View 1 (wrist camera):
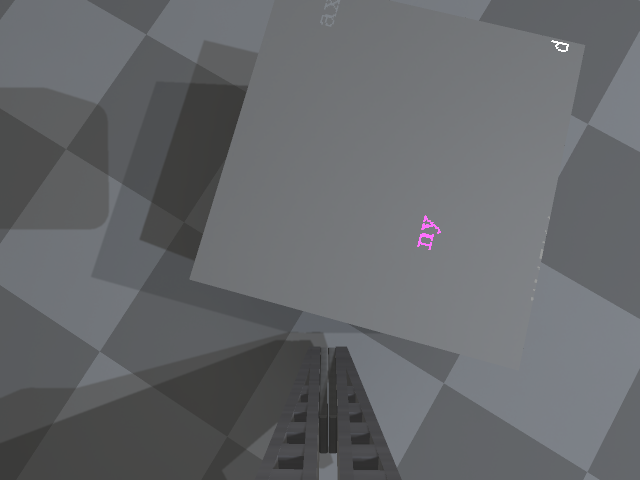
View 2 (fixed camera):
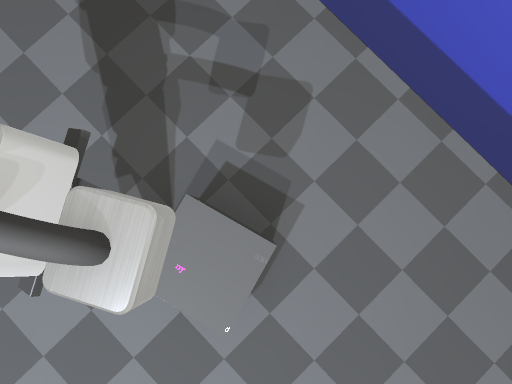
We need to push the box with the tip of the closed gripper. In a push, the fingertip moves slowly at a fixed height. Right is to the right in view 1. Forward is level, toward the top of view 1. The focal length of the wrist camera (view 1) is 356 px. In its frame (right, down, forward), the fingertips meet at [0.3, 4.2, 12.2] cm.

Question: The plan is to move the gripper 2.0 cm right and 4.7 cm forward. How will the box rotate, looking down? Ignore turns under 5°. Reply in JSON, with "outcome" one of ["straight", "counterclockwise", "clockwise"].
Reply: {"outcome": "counterclockwise"}

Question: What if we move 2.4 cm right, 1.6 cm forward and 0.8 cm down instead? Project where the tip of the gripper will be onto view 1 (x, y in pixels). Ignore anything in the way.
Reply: [392, 313]

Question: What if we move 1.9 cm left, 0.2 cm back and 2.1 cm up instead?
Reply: [261, 388]
